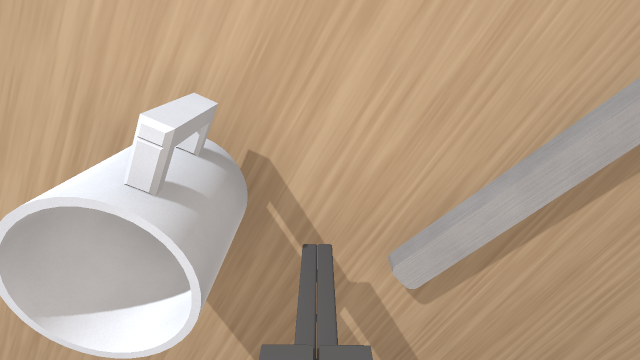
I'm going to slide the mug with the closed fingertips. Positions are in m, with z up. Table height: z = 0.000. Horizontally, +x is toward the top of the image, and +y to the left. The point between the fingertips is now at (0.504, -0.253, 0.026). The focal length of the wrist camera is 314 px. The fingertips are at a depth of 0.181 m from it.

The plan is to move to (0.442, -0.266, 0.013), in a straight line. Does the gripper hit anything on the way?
No

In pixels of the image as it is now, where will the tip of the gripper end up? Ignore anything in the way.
(335, 319)

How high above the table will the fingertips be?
0.013 m

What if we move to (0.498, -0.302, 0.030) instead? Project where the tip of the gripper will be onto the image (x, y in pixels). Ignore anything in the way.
(402, 271)

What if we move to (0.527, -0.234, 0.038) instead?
(279, 236)
